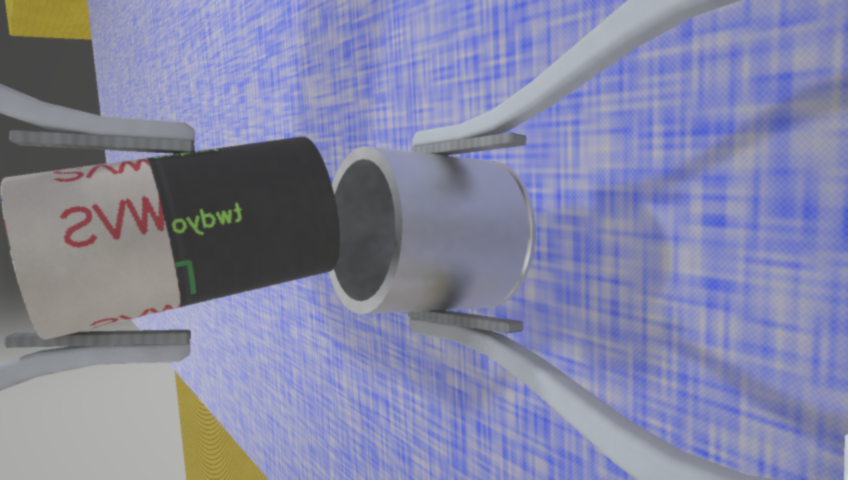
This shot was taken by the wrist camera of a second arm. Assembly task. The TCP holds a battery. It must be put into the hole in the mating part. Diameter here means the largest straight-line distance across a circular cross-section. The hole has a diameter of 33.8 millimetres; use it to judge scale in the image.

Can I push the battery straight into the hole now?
Not yet. Tilt the battery's rear end 13 deg toward the top of the picture and 7 deg nearer to the camera, pivoting on its tip. Move the battery 5.6 mm toward the bottom of the picture and 7.5 mm nearer to the camera. Then slide it straight in.
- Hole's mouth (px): (359, 230)
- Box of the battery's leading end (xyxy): [293, 136, 341, 271]
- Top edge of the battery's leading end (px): (302, 136)
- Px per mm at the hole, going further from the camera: 1.9
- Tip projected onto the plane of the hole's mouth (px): (346, 206)
